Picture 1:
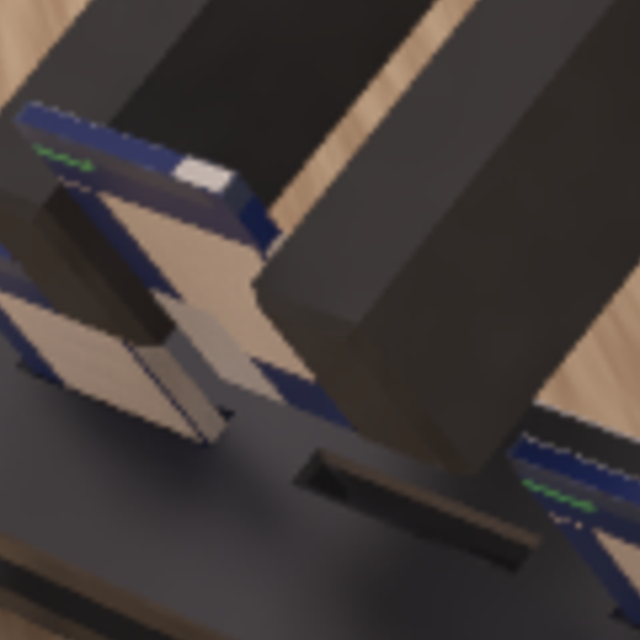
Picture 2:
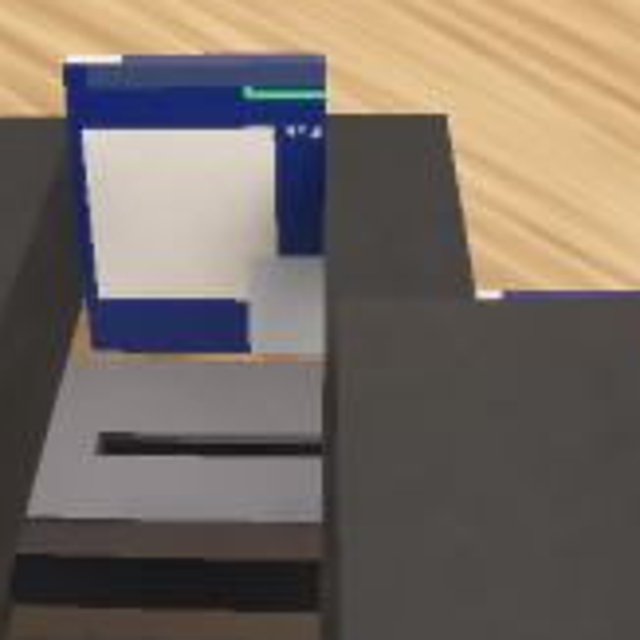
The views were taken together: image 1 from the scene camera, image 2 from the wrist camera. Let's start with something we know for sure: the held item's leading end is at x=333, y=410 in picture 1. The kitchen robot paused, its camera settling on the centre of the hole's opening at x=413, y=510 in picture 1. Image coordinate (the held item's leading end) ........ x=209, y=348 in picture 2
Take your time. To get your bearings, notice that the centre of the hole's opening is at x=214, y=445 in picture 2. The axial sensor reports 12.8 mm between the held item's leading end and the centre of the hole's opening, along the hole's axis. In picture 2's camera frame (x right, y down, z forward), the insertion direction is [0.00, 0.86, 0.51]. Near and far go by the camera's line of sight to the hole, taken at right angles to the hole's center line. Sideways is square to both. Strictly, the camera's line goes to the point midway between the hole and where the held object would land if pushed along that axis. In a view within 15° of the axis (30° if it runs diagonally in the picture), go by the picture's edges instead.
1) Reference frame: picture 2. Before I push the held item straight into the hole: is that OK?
Yes. It's lined up and straight, so slide it straight in.
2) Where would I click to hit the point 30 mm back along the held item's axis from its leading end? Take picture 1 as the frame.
x=134, y=163
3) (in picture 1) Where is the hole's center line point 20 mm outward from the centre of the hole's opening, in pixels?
x=287, y=352
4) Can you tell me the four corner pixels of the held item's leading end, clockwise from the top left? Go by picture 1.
x=239, y=359, x=449, y=442, x=432, y=464, x=223, y=380
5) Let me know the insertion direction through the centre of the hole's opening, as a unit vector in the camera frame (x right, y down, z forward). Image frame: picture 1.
[0.56, 0.61, 0.57]
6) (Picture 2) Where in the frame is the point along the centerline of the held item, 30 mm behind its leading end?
x=194, y=77
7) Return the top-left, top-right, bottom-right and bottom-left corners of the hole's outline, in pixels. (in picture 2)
x=104, y=436, x=328, y=438, x=328, y=453, x=101, y=450
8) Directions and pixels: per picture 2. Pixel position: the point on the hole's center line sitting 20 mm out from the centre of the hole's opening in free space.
x=205, y=288
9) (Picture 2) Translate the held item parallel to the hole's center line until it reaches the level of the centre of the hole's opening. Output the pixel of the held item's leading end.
x=214, y=445
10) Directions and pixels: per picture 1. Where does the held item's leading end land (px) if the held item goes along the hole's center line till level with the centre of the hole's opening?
x=413, y=510
